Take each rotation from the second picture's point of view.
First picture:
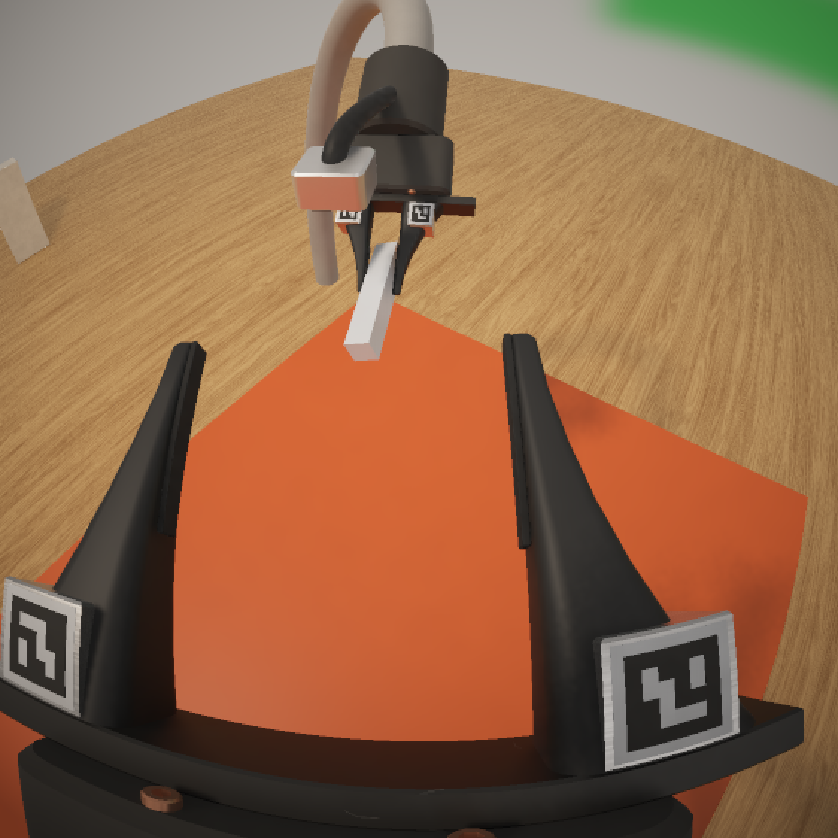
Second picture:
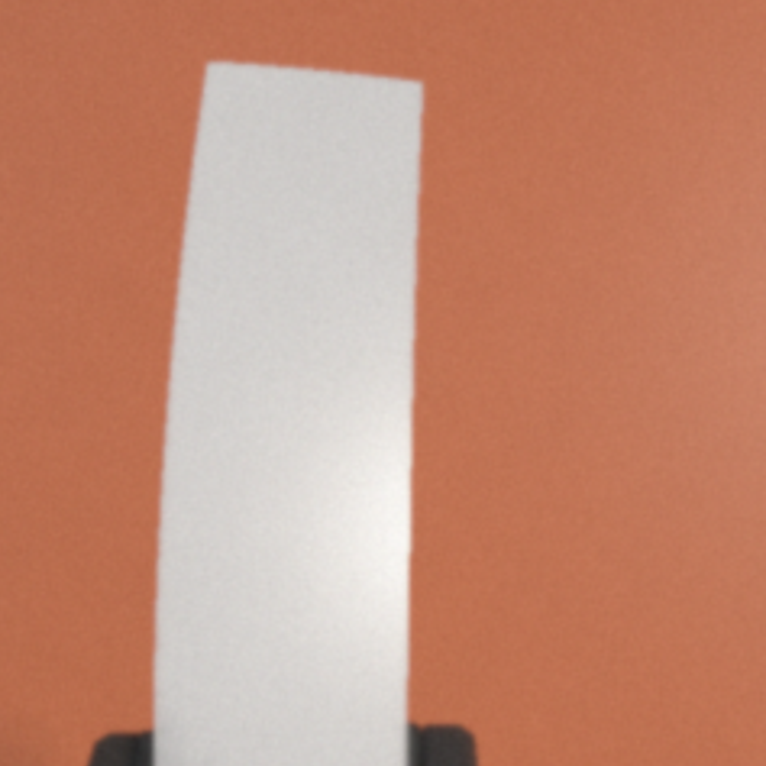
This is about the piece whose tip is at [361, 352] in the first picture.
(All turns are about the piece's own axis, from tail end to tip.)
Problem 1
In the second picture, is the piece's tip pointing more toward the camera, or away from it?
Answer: Away

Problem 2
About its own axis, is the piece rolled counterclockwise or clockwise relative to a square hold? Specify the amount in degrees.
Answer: 15.9 deg clockwise
